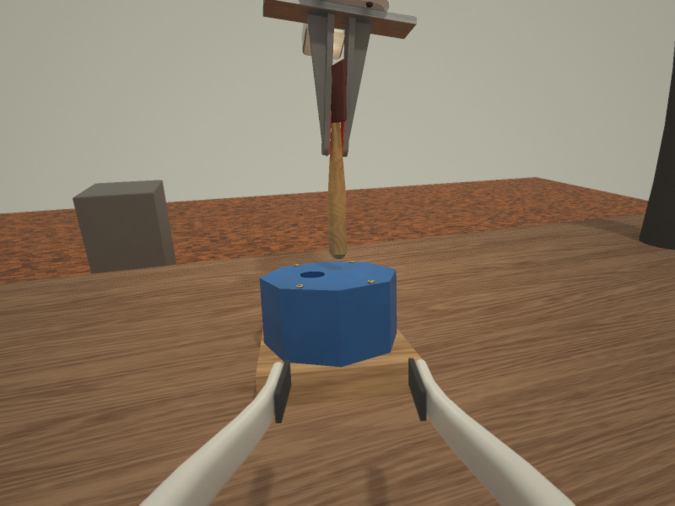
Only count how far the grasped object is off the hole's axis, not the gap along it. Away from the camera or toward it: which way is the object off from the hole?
away
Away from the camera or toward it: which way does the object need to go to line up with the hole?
toward
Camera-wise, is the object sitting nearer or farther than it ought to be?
farther
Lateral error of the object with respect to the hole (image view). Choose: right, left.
Right
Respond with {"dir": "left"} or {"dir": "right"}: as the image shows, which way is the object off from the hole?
{"dir": "right"}
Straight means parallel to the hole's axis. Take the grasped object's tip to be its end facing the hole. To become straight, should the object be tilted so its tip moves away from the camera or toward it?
It should be tilted so its tip moves toward the camera.
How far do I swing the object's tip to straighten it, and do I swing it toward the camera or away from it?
2°, toward the camera
